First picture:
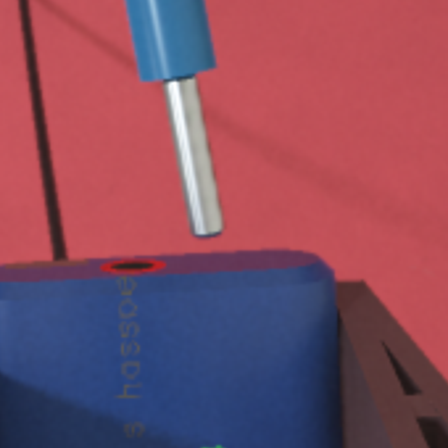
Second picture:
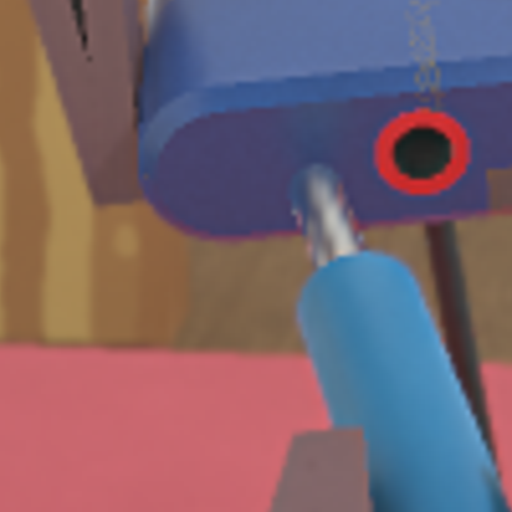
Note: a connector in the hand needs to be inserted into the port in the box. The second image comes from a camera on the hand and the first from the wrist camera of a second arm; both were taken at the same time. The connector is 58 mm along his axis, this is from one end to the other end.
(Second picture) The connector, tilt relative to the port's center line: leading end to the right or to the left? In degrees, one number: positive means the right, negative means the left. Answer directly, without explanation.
-7.9
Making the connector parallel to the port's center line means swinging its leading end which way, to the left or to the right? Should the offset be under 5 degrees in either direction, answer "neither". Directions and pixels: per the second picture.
Right
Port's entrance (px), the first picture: x=132, y=266
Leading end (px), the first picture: x=209, y=235
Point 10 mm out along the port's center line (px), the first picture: x=128, y=175
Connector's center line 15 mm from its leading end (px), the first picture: x=183, y=101
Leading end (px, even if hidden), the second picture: x=313, y=184
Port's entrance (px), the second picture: x=422, y=152
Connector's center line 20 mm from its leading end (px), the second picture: x=364, y=321
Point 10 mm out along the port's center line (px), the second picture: x=433, y=219
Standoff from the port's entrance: 2.9 mm
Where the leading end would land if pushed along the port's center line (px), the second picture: x=311, y=165
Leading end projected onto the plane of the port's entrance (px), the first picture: x=210, y=262
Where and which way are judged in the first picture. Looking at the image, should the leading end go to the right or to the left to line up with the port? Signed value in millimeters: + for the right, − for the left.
-8.5
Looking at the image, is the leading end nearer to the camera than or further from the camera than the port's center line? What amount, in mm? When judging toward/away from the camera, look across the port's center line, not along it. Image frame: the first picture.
Further, 0.7 mm
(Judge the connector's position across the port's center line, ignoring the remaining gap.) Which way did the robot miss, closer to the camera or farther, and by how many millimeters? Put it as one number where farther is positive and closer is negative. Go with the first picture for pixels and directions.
+0.7 mm
